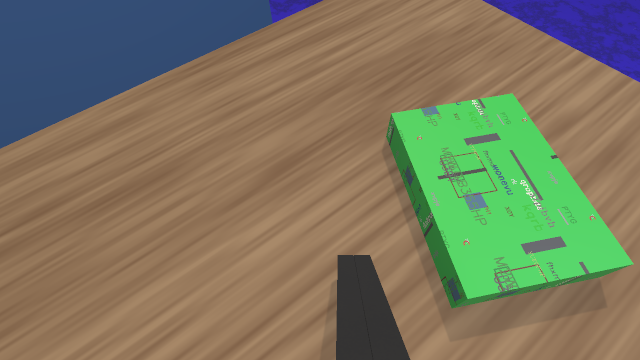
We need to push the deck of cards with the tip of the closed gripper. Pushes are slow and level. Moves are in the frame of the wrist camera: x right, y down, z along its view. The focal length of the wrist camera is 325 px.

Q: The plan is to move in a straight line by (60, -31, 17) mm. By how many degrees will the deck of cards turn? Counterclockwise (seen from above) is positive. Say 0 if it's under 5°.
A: 0
